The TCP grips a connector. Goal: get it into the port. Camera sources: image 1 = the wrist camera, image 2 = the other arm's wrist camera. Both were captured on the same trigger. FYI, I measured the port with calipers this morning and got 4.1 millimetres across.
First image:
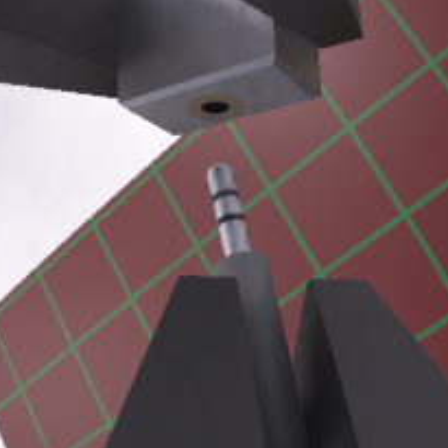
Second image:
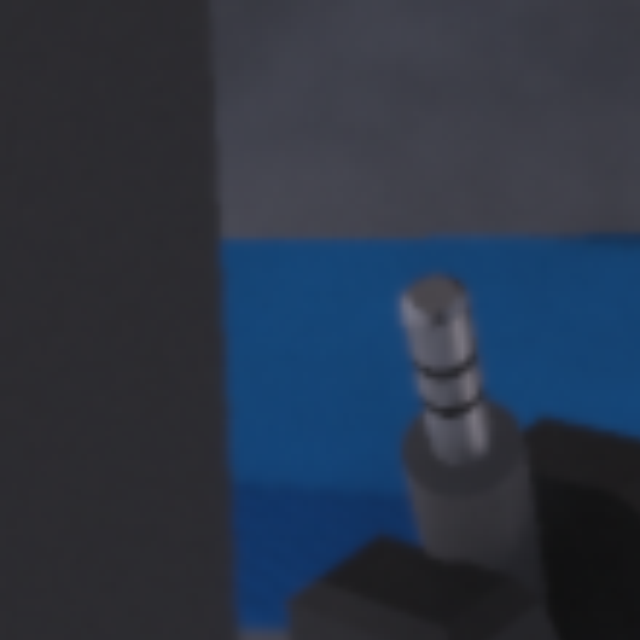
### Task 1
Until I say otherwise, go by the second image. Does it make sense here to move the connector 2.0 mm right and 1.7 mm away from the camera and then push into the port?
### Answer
No. That move goes the wrong way. Tilt the connector's tail end 13° left, pivoting on its tip. Move the connector 2.0 mm left and 1.7 mm away from the camera. Then slide it straight in.
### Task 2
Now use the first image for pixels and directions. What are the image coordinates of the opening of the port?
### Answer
(215, 107)
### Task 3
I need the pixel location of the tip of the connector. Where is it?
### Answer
(218, 168)
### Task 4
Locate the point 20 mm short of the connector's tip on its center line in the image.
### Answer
(250, 306)
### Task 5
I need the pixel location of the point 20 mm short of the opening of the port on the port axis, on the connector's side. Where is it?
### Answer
(218, 242)
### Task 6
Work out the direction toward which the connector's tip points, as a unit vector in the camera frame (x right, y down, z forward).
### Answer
[-0.16, -0.94, 0.29]
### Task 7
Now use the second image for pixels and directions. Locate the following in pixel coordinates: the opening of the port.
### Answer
(418, 129)
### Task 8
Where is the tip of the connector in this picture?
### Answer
(433, 294)
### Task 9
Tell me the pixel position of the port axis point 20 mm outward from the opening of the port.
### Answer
(382, 372)
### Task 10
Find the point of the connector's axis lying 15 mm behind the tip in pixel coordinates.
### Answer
(464, 455)
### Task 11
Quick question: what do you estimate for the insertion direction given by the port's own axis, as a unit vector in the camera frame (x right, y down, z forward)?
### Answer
[0.00, -0.75, -0.66]
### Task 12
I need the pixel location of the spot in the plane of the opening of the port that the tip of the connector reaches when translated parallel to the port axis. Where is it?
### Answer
(455, 161)
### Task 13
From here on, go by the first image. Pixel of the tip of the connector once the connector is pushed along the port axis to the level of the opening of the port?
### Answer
(217, 99)
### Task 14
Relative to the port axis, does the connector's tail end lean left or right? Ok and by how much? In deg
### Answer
10° right
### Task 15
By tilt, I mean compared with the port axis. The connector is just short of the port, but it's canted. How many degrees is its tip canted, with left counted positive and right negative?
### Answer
+10°
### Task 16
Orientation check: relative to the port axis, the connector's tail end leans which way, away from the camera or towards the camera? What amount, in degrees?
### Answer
8° towards
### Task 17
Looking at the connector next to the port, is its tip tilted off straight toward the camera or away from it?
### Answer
Its tip is tilted off away from the camera.
